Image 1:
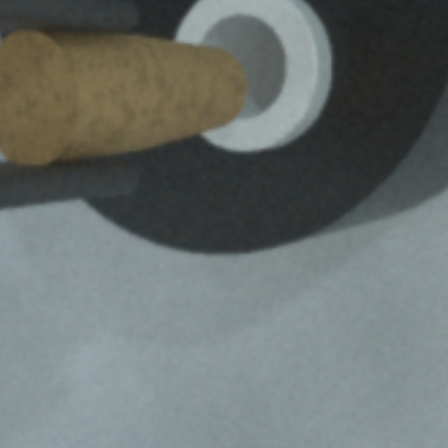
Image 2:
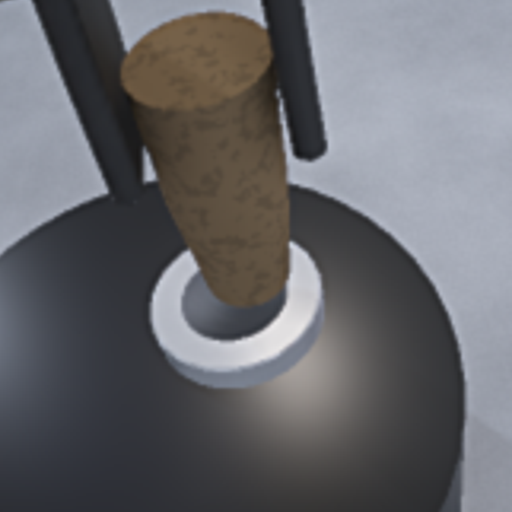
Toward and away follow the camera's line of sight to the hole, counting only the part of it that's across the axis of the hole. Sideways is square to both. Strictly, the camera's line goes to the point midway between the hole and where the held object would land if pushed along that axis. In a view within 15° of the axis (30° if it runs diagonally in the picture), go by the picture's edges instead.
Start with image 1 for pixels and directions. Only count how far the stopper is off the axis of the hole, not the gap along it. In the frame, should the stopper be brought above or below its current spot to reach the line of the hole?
Above
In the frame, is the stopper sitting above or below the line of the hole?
Below
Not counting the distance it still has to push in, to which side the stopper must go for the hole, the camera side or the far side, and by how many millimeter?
To the camera side, 1.1 mm.
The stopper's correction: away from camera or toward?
Toward the camera.
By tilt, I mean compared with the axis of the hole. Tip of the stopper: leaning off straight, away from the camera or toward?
Toward
